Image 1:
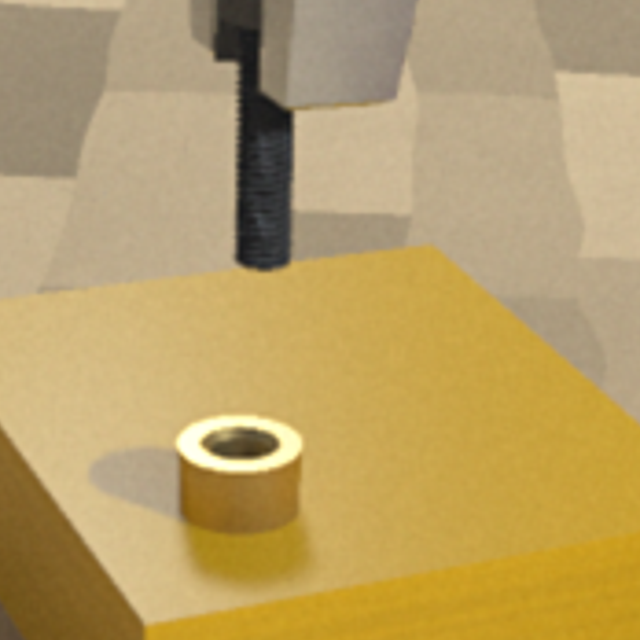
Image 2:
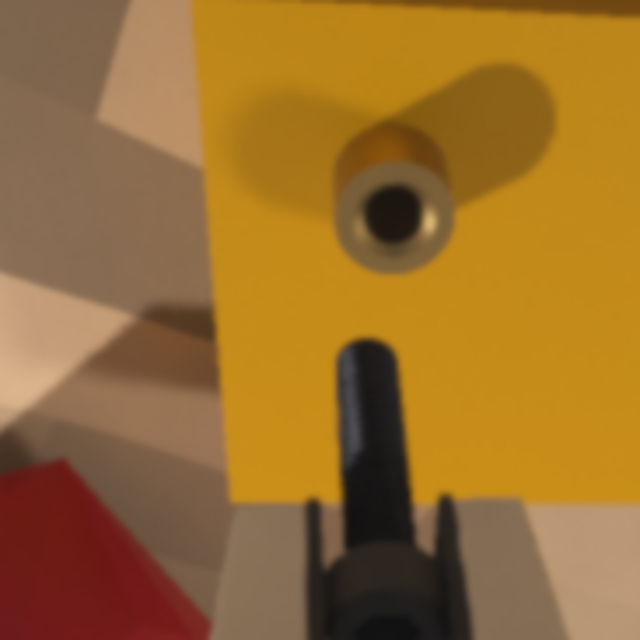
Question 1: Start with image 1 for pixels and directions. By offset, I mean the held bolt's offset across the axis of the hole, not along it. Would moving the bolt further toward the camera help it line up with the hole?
No
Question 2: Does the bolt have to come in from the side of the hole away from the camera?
No
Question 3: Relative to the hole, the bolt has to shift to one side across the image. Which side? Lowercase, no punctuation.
left
